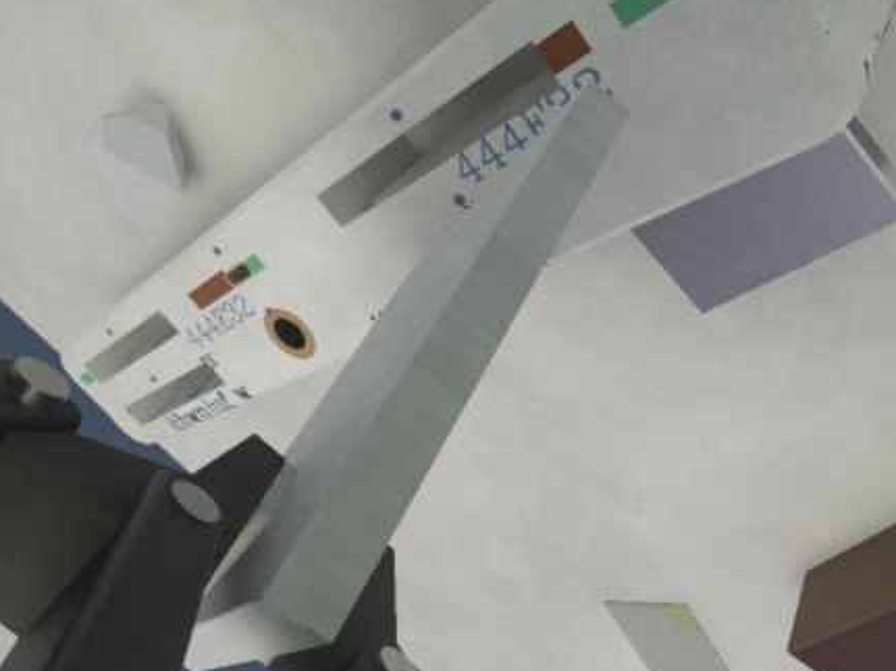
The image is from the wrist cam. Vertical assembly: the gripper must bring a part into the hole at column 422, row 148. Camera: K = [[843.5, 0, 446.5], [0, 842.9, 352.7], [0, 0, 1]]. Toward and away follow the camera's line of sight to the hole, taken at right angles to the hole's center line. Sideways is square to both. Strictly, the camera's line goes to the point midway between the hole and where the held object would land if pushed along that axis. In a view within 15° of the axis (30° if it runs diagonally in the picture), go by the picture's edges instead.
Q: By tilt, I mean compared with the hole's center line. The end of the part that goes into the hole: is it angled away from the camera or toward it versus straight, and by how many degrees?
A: Toward the camera, 6°

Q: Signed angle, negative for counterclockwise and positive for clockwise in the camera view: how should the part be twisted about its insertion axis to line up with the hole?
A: 13°

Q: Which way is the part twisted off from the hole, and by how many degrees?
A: Counterclockwise, 13°

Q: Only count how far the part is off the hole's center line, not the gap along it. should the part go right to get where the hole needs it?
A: no

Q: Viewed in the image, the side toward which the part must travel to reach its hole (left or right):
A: Left

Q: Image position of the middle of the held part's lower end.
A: (503, 202)

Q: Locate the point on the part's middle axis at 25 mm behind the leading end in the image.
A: (429, 318)

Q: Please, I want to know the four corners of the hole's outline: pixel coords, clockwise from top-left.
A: (316, 196), (530, 40), (561, 86), (342, 228)

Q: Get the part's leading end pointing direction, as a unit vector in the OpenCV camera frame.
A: [0.43, -0.72, 0.54]

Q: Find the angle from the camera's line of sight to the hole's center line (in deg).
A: 41

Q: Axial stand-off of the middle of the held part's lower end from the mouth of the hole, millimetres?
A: 6 mm

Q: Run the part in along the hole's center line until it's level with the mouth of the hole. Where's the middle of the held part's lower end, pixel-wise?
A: (519, 183)
